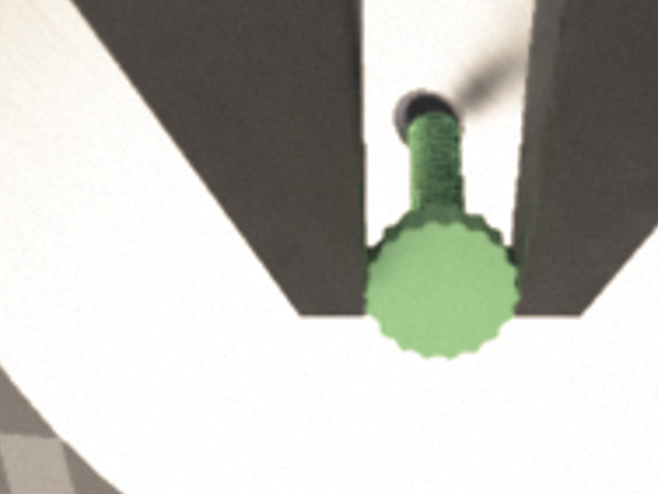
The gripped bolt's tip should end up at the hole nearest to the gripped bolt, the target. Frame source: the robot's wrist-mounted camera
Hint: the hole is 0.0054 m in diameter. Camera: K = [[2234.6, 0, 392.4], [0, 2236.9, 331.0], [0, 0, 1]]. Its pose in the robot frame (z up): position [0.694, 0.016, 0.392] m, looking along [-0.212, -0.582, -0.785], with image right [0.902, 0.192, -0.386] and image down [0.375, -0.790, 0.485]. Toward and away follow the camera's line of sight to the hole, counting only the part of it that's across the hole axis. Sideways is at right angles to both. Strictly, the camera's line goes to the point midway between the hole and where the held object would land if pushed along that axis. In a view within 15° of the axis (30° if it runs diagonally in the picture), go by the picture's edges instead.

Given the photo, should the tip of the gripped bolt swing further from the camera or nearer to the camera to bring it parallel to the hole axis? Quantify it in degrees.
Nearer, 18 deg

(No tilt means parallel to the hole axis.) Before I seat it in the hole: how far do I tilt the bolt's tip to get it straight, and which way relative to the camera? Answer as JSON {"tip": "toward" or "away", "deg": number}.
{"tip": "toward", "deg": 18}

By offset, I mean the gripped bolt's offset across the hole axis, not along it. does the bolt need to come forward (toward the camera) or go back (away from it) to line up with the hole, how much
back, 1 mm

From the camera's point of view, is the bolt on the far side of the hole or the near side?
The near side

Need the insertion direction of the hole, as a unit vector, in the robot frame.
[0.00, 0.00, -1.00]

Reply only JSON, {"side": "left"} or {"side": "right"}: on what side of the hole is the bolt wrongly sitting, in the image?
{"side": "right"}

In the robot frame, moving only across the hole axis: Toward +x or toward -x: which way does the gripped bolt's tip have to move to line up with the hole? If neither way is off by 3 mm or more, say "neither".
neither

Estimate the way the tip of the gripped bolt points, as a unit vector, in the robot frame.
[-0.36, -0.16, -0.92]
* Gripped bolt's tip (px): [434, 136]
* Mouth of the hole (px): [428, 124]
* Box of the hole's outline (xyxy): [401, 97, 455, 151]
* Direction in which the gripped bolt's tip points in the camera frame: [0.00, -0.45, 0.89]
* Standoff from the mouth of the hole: 3 mm
